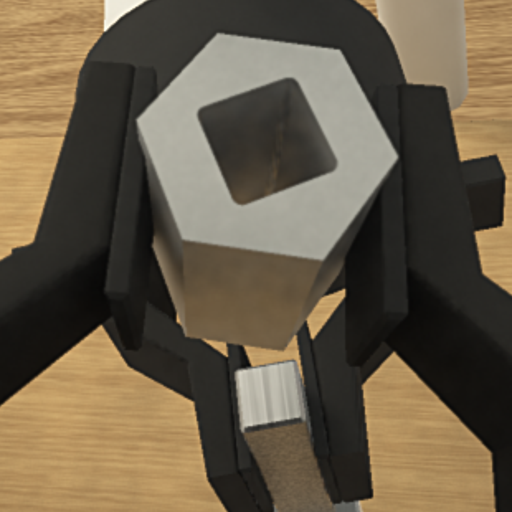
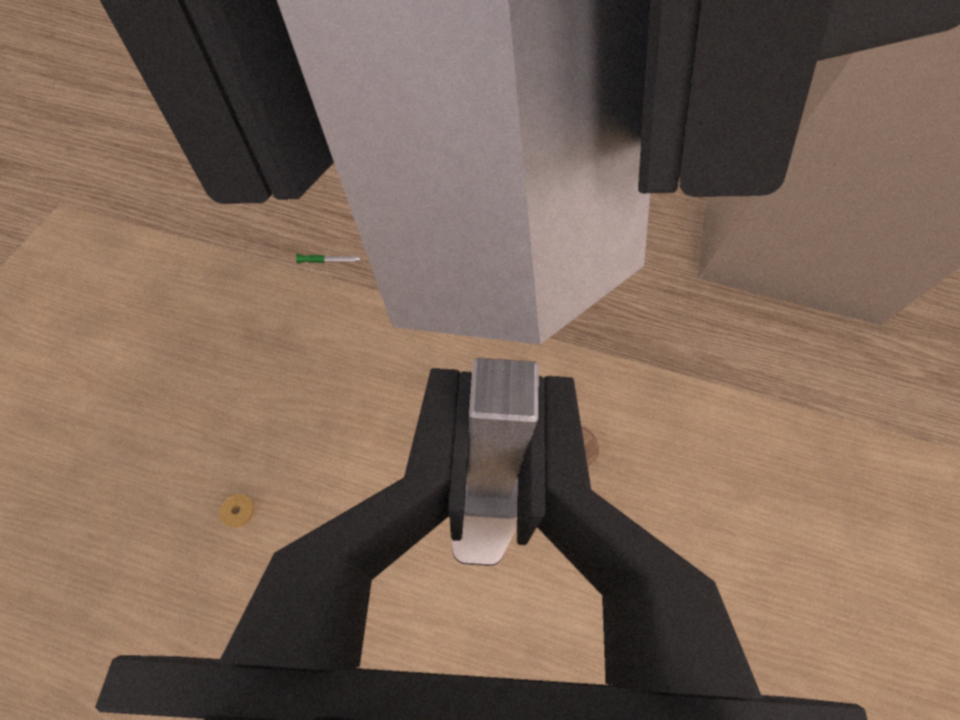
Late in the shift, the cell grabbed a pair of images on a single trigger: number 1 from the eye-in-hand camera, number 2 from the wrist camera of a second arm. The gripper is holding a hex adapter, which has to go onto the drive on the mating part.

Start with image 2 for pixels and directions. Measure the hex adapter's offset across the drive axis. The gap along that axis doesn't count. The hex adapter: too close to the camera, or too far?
Too close

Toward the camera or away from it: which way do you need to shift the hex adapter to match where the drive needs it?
Away
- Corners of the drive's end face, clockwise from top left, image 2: [477, 358], [534, 362], [534, 416], [473, 412]

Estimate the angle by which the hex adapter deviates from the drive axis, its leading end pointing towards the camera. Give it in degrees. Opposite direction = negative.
15.8

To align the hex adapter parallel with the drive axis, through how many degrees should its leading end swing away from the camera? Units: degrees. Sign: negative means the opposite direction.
15.8

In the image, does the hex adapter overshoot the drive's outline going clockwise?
No.

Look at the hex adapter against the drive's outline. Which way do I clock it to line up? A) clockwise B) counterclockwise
A
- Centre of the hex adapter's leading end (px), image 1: [245, 260]
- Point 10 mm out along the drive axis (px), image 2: [511, 352]
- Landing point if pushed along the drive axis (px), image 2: [487, 403]
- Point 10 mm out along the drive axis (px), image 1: [257, 362]
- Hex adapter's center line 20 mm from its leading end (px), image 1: [255, 204]
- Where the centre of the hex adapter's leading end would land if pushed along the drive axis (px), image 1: [282, 372]

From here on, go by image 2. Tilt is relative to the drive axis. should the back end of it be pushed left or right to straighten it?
right

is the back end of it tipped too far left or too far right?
left
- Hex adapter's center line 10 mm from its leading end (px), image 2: [486, 143]

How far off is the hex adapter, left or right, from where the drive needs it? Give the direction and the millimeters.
2.2 mm left

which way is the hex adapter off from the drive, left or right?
left
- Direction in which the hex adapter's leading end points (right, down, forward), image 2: [0.15, 0.71, 0.69]
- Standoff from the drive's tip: 30.8 mm
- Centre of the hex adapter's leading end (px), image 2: [502, 259]
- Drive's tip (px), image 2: [505, 386]
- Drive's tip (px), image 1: [268, 393]
